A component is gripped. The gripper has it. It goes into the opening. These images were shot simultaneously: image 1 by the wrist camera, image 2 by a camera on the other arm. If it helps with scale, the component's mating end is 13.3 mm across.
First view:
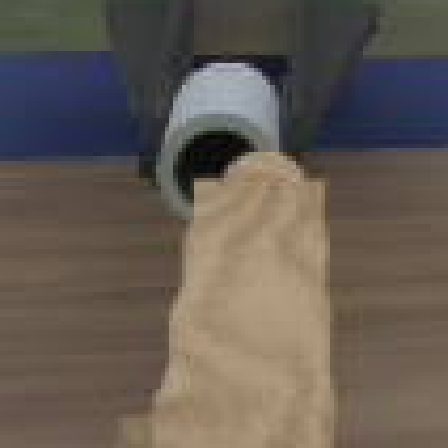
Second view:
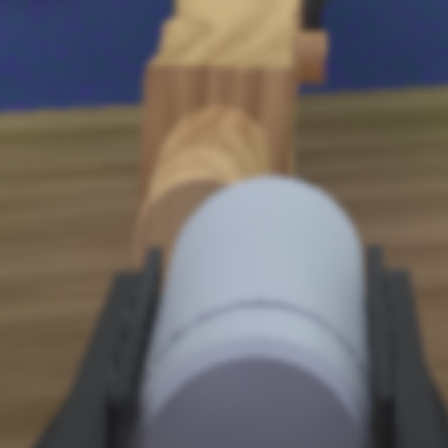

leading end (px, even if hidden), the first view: (263, 190)
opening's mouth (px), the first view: (218, 170)
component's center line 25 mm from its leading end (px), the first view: (258, 275)
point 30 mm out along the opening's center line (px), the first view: (204, 256)
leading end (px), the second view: (198, 242)
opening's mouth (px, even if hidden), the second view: (266, 275)
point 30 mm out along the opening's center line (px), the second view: (278, 141)
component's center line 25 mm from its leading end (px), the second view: (219, 148)
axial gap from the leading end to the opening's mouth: 0.69 cm
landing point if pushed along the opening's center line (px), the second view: (191, 279)
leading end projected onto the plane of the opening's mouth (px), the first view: (264, 172)
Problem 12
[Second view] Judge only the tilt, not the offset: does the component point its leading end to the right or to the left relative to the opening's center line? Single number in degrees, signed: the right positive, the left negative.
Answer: 0
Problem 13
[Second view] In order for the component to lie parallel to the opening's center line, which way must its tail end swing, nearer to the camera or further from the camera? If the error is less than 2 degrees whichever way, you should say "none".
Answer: nearer
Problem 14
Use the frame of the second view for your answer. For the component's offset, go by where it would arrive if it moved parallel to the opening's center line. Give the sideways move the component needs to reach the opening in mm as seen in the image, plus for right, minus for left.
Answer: +7.3 mm
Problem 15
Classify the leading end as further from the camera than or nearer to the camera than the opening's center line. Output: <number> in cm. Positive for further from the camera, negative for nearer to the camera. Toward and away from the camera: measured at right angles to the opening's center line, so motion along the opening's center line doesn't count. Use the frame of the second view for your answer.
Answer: +0.11
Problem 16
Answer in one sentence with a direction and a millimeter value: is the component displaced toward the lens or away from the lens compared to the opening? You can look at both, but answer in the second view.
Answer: It is displaced 1.1 mm away from the lens.
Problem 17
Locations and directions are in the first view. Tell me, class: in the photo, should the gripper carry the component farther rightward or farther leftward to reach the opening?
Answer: It should carry it farther leftward.
